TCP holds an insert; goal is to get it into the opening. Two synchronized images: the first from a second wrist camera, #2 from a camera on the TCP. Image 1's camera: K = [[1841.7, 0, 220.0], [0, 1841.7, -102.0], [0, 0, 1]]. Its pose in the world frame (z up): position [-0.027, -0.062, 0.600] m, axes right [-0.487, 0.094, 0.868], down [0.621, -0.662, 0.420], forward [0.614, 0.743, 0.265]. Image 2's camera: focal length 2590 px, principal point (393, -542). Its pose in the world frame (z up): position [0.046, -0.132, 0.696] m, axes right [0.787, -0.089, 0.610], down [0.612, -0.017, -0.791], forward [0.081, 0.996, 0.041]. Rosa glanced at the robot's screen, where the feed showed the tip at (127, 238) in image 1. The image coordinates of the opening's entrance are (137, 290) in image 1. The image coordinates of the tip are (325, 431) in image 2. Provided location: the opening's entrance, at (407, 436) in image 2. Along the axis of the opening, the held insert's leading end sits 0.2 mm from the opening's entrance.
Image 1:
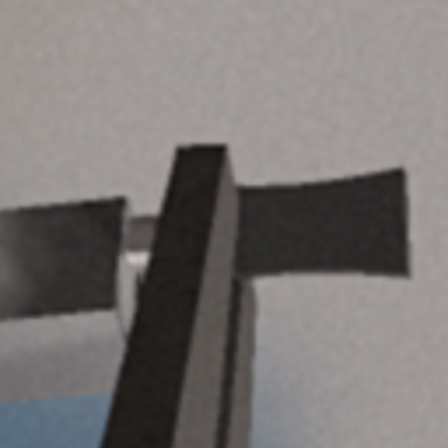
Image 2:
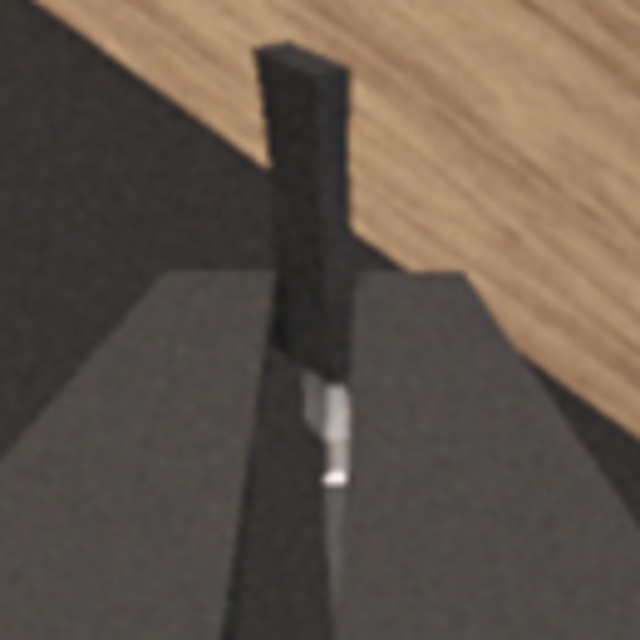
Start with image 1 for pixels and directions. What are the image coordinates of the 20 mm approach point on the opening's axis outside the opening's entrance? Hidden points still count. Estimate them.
(357, 268)
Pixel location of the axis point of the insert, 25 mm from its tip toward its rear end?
(407, 222)
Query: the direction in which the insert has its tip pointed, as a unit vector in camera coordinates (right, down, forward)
[-0.97, 0.09, 0.21]
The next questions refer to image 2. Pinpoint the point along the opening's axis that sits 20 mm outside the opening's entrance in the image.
(392, 129)
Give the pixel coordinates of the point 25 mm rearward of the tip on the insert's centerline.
(300, 57)
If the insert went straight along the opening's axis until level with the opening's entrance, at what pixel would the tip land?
(325, 434)
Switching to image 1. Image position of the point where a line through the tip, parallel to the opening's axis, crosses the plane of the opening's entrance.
(125, 238)
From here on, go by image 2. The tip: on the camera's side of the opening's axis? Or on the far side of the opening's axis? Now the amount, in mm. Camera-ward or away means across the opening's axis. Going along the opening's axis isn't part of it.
Far side, 1.4 mm
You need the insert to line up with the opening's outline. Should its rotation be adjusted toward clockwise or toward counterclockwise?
It should be adjusted toward clockwise.
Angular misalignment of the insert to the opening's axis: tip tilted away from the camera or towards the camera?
Away
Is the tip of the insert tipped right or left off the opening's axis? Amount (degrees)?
Right, 1°
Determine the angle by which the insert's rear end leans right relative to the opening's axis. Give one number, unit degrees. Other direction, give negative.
-1
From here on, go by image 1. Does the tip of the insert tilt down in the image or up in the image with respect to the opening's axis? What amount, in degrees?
Up, 3°
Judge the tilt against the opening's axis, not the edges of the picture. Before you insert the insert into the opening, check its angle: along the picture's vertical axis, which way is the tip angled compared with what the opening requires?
Up
